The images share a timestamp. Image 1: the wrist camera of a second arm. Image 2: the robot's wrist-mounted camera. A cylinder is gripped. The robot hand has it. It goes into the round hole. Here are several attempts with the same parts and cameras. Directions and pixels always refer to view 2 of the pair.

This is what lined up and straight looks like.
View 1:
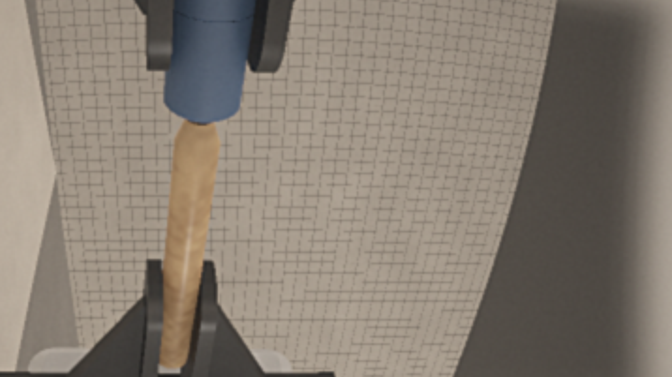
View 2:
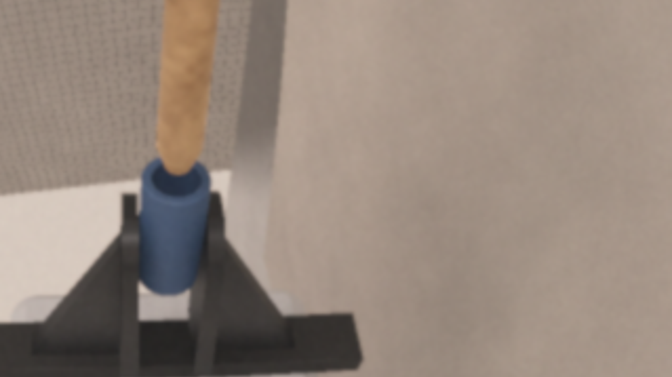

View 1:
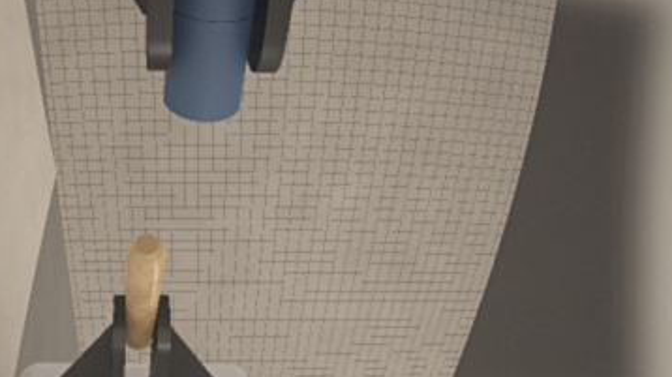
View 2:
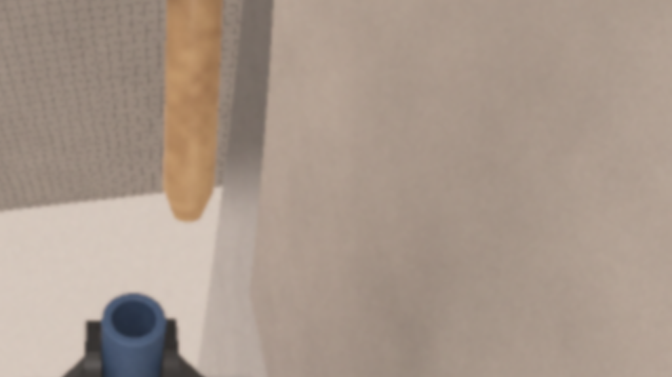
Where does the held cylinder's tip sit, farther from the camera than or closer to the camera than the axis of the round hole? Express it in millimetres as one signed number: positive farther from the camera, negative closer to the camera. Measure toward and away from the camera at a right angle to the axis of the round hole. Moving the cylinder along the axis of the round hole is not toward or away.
-0.5
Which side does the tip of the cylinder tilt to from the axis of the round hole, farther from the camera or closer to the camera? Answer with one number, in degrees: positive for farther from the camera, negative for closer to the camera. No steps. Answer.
-21
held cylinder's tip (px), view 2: (187, 215)
